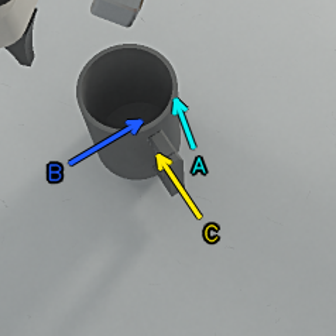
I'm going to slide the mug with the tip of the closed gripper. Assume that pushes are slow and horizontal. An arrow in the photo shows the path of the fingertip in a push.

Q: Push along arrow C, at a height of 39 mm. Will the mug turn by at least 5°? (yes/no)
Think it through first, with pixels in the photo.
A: The push goes from (199, 216) to (158, 156).
In the photo, it goes mostly up.
The center of mass is at (138, 124).
The push's line passes through the center of mass.
Pushing up, through the center of mass, slides it with almost no turn.
Answer: no
